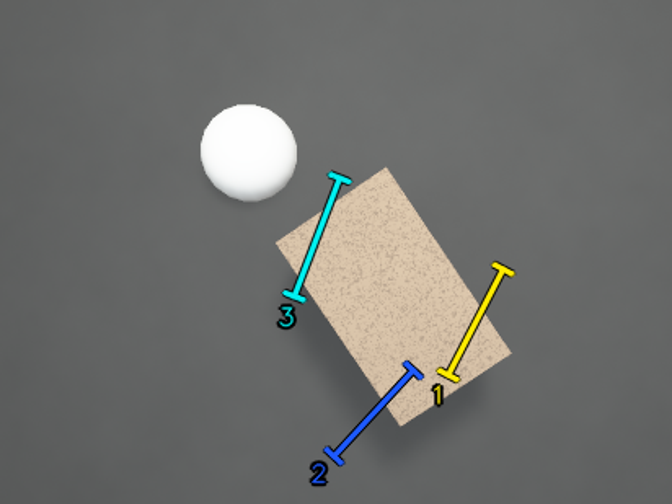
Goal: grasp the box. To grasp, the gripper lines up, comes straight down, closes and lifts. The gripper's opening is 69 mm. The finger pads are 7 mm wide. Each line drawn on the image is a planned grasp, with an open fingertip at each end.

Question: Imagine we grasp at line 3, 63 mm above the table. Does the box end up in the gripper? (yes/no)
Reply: no
